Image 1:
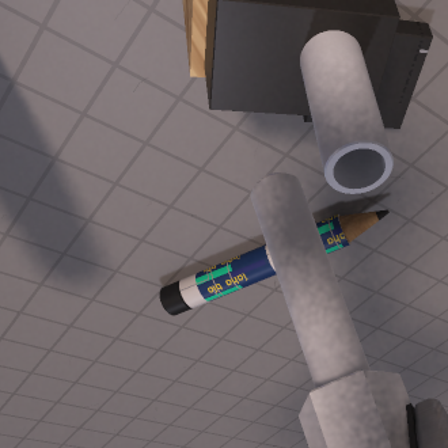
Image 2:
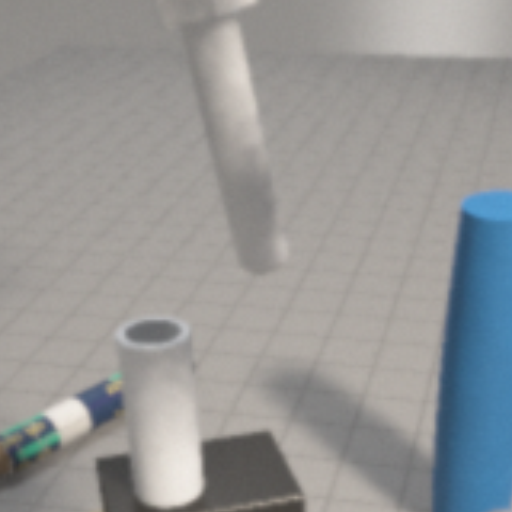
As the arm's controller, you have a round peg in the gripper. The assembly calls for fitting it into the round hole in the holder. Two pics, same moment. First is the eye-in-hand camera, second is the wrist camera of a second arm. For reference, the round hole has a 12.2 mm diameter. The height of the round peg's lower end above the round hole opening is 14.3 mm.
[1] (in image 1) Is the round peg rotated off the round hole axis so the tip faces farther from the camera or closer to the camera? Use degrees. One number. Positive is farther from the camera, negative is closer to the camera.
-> -9.0

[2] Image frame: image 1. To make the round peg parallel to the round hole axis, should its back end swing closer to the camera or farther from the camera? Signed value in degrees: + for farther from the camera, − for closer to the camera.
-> -9.0

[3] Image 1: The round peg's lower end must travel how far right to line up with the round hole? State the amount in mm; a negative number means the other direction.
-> 18.6

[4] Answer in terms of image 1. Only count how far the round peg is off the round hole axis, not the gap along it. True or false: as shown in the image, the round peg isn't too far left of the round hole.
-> False

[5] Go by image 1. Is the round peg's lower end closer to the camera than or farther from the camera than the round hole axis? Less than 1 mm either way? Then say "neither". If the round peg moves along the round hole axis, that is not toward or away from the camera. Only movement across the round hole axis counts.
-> closer
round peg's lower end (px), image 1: (273, 183)
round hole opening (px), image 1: (359, 169)
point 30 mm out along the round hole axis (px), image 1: (385, 271)
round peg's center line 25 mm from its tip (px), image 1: (310, 288)
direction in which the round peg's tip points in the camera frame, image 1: [-0.32, -0.88, 0.36]
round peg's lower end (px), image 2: (265, 268)
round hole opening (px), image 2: (153, 331)
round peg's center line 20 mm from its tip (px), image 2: (241, 168)
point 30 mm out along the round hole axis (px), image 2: (138, 190)
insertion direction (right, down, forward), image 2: [0.02, 0.81, 0.59]
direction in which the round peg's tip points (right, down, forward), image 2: [0.22, 0.82, 0.54]
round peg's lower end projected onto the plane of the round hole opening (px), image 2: (266, 333)
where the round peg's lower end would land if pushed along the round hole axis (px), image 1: (264, 134)

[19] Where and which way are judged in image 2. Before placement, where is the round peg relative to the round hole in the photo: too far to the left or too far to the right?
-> It's too far to the right.

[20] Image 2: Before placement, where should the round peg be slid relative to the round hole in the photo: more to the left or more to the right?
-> It should be slid more to the left.
